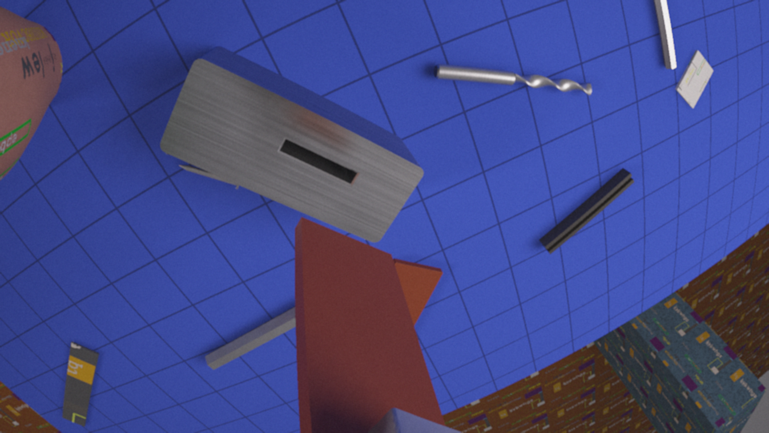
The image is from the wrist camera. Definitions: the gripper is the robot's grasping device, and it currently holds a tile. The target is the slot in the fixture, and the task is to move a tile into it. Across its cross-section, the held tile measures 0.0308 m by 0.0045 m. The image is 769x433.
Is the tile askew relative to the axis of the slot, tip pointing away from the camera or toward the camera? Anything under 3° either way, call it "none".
none
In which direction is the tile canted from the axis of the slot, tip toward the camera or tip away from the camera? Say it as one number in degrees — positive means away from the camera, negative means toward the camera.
-2
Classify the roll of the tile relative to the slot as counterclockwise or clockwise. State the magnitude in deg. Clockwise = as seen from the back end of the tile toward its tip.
0°
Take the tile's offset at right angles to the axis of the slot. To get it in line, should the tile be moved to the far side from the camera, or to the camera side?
To the camera side, 7.1 mm.
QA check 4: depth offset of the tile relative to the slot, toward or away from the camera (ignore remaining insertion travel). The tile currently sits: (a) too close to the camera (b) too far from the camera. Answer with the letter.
b
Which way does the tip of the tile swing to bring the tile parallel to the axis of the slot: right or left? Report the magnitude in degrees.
Left, 1°
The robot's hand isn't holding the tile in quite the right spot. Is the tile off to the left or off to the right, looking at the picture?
It's off to the right.
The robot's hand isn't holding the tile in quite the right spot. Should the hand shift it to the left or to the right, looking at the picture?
It should shift it to the left.
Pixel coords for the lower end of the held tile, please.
(344, 241)
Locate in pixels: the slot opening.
(319, 162)
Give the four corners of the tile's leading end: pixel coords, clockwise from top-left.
(301, 216), (391, 253), (383, 264), (294, 228)
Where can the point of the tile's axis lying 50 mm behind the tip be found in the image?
(368, 376)
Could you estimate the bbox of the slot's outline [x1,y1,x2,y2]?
[279, 139, 357, 184]
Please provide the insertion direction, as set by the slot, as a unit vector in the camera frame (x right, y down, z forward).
[-0.19, -0.48, 0.85]
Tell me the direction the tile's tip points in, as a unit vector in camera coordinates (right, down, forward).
[-0.17, -0.52, 0.84]
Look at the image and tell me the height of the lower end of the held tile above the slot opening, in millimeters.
47.4 mm
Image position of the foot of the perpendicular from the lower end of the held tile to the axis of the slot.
(328, 223)
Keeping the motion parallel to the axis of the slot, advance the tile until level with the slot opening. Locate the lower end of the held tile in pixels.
(331, 177)
